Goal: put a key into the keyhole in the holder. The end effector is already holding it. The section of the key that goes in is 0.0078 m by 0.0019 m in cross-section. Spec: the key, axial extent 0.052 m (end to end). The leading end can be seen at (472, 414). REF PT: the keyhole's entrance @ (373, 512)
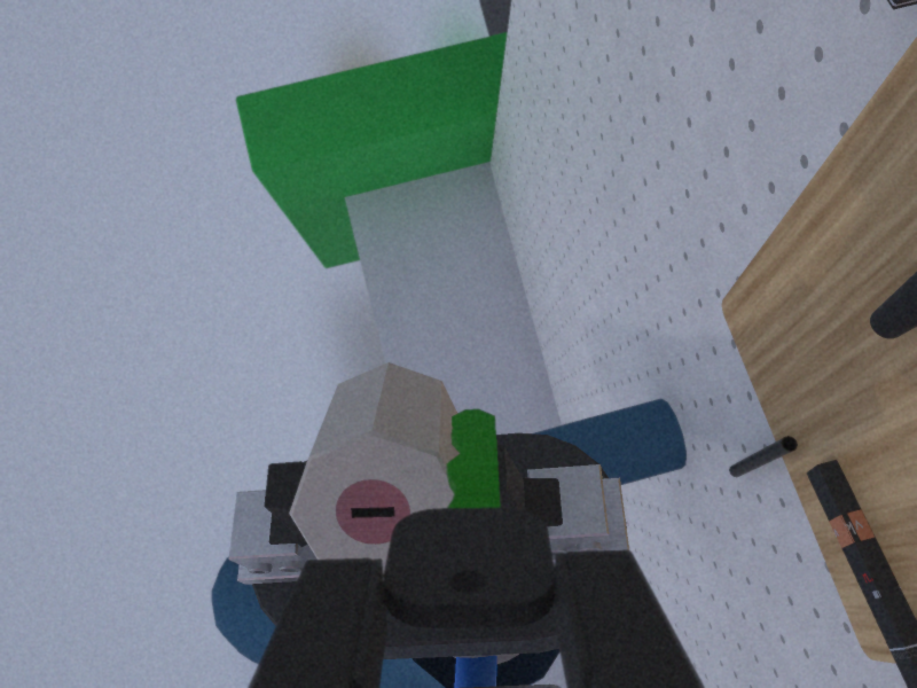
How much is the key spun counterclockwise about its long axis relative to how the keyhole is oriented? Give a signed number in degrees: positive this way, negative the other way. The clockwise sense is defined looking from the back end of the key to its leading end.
0.0
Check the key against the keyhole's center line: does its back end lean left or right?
left
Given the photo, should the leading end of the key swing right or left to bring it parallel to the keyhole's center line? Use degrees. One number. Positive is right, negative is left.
-1.9
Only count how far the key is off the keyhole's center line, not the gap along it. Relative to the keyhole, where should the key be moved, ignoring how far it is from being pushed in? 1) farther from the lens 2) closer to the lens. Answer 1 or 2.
1
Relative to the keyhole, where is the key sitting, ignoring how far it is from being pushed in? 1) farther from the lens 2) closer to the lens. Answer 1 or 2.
2
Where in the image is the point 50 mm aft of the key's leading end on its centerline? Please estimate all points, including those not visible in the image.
(469, 602)
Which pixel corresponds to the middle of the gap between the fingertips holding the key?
(469, 590)
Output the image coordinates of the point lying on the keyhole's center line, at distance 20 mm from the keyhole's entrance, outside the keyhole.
(359, 581)
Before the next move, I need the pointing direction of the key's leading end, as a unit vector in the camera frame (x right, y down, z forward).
[0.02, -0.32, 0.95]
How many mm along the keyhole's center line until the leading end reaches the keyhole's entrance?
1.0 mm
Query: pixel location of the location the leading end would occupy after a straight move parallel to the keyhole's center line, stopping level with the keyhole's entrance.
(472, 411)
